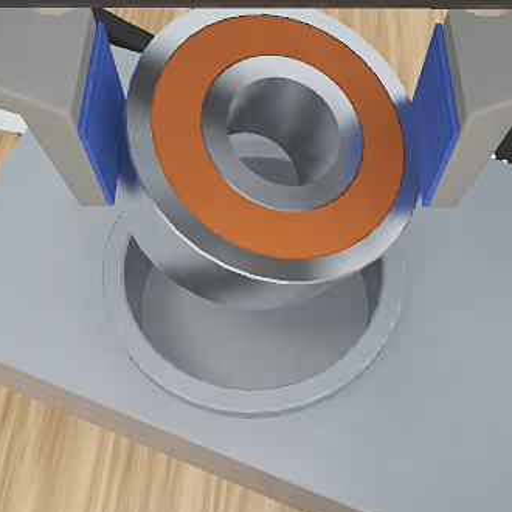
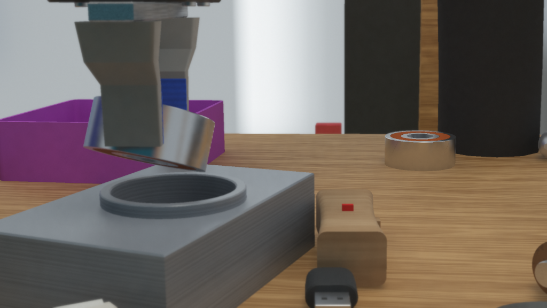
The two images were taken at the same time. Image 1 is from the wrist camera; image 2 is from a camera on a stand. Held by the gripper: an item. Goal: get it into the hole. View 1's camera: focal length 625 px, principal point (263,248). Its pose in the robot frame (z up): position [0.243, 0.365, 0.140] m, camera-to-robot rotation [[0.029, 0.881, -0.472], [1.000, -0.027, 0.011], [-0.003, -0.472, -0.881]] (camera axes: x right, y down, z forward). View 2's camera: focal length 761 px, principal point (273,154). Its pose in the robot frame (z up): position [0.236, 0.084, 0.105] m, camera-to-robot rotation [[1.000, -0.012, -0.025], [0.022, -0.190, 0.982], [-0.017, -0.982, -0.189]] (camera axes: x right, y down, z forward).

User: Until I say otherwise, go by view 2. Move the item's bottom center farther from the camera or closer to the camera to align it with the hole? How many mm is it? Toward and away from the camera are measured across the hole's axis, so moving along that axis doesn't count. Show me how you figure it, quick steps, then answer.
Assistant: View 2: bottom at (145,159), hole at (173,187)
View 1: bottom at (250,178), hole at (253,259)
Let g be the gap along the axis, d the offset away from view 2's camera, and s the offset to the right in view 2
s ≈ -10.2 mm
In view 2 it looks 11.0 mm out along the axis: 0.97 g + 0.23 d = 11.0
In view 1 it looks 0.1 mm across the axis (right is positive): 0.99 d + 0.16 s = 0.1
Solving: g = 10.9 mm, d = 1.7 mm
So: 1.7 mm closer
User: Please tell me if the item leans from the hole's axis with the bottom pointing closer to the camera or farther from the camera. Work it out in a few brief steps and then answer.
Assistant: If it were straight, the item would be seen about 79° from end-on
It's seen about 93° from end-on
Its top leans 93 - 79 = 14° farther from the camera, so its bottom points closer to the camera
So: closer
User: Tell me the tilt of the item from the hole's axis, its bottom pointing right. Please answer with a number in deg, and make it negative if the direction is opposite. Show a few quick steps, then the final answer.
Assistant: Bottom at (145,159)
10 mm back along its center line: (150,133)
If it were straight, that would be at (143,133)
The difference has a component of 6.6 px right
At about 2.69 px/mm, that's 6.6 / 2.69 = 2.5 mm
Its top leans asin(2.5 / 10) = 14° that way, so its bottom points left
So: -14
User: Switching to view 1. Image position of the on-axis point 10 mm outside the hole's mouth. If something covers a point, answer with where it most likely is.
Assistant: (252,232)
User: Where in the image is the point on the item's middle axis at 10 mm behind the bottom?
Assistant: (267,155)
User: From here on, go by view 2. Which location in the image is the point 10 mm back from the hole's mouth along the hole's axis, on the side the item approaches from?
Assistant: (172,161)
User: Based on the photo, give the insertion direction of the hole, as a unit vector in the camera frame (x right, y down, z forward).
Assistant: [0.02, 0.98, 0.19]
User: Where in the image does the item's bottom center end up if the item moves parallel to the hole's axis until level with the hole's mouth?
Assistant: (146,187)
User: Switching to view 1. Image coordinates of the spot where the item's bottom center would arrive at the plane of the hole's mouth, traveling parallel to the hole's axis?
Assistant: (252,211)
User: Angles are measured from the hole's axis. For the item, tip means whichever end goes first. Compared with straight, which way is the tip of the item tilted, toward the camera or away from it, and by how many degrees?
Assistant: Away from the camera, 12°
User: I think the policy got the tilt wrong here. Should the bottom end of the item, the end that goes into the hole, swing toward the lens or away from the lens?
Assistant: toward
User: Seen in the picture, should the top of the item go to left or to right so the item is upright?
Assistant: left
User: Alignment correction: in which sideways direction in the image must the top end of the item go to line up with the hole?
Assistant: Left
